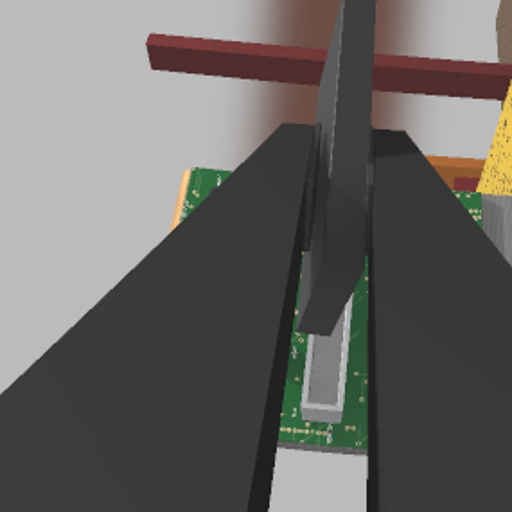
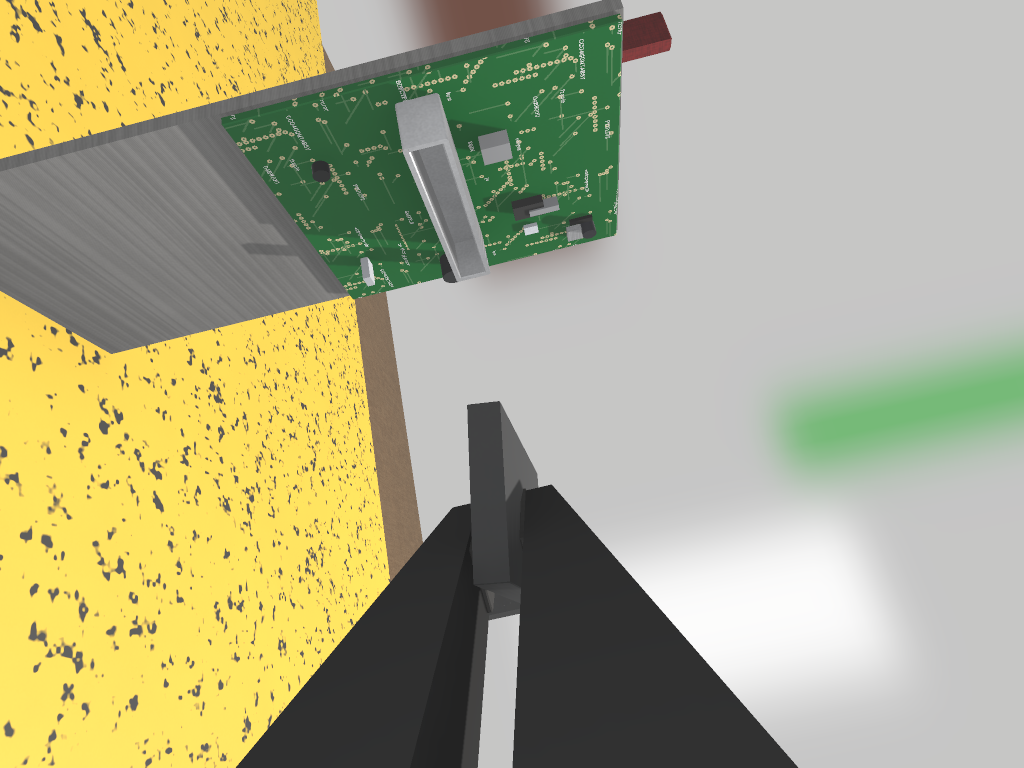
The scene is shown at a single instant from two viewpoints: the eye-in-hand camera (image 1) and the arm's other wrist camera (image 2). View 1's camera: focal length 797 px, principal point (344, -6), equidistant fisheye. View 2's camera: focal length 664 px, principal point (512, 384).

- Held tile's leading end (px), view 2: (508, 444)
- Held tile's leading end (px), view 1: (323, 202)
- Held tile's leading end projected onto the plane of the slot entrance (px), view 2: (459, 207)
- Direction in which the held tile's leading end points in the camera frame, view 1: [-0.17, 0.67, 0.72]
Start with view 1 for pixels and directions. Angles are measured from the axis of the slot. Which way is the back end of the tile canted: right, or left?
It's canted right.
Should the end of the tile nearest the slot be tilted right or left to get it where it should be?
right
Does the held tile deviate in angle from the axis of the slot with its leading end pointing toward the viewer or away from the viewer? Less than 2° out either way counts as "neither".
neither
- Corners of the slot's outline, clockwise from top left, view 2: (410, 152), (442, 144), (484, 272), (461, 278)
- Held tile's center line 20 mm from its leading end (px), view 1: (339, 155)
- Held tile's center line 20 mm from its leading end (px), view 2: (513, 527)
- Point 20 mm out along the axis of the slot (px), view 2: (464, 280)
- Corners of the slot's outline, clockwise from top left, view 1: (327, 212), (353, 215), (337, 404), (307, 402)
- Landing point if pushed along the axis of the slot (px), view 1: (319, 321)
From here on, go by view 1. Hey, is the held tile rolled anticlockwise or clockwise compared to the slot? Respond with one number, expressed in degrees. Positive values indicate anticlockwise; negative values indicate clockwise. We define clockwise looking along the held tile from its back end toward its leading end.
1
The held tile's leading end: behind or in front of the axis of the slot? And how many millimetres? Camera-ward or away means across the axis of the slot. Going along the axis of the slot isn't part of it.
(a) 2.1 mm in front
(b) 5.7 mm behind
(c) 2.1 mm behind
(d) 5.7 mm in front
d
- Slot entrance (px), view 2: (453, 221)
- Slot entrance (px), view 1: (332, 304)
